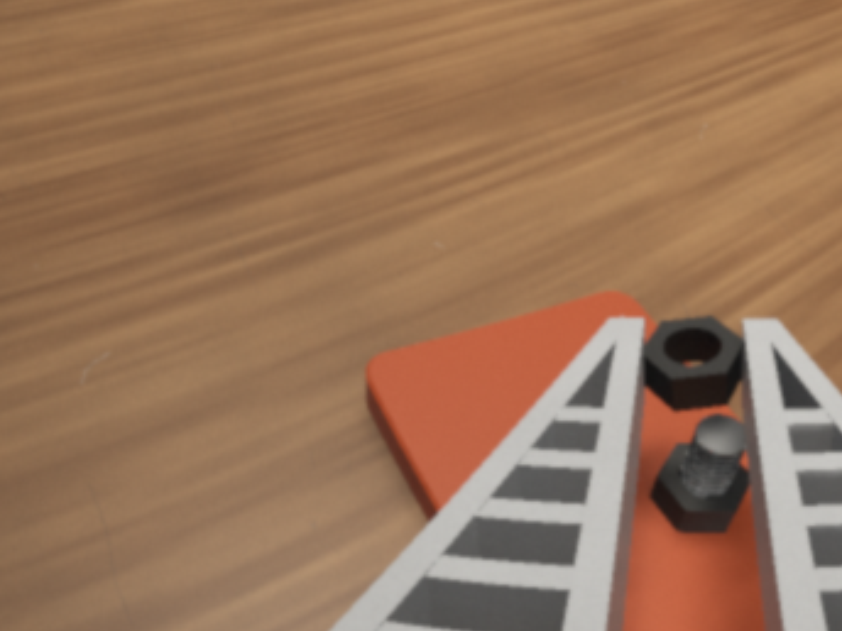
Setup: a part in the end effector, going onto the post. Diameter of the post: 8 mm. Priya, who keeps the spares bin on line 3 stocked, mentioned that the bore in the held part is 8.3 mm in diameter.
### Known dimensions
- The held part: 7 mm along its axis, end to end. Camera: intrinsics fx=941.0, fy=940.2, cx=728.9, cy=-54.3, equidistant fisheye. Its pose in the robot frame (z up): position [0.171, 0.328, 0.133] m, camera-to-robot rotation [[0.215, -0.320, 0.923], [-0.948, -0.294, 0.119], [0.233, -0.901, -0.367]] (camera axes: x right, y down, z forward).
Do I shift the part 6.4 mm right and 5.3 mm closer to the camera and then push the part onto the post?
No. Tilt the part's upper end 15 deg right and 2 deg closer to the camera, pivoting on its lower end. Then make that move, and push it straight on.

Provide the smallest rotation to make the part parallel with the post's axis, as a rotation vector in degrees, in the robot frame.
[15, -3, 0]

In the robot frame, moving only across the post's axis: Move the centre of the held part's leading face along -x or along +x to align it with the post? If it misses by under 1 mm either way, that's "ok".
-x

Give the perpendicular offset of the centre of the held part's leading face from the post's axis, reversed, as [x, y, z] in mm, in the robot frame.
[-5.4, -6.3, 0.0]
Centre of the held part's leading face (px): [694, 380]
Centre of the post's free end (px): [723, 433]
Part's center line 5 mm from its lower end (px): [693, 355]
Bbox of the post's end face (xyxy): [696, 412, 749, 454]
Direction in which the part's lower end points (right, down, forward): [0.02, 0.96, 0.28]
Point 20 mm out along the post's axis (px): [759, 341]
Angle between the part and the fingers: 75 deg
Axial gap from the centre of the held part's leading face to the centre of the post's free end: 3.0 mm
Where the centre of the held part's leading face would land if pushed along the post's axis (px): [690, 393]
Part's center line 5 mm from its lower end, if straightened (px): [701, 358]
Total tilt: 16 deg
